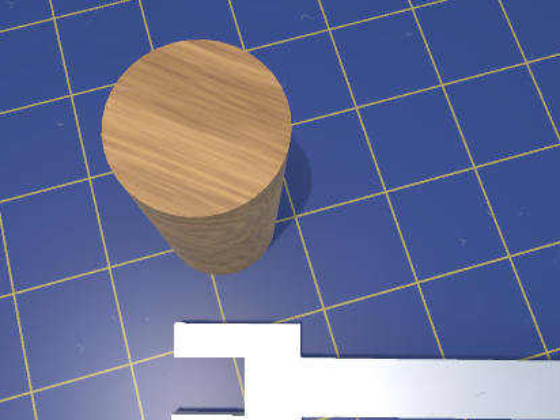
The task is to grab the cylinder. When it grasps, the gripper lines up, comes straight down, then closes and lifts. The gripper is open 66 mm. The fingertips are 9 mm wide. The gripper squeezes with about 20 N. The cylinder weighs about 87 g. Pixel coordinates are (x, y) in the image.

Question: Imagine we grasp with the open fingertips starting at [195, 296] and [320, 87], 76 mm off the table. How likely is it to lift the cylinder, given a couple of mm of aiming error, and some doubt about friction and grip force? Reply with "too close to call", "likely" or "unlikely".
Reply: too close to call
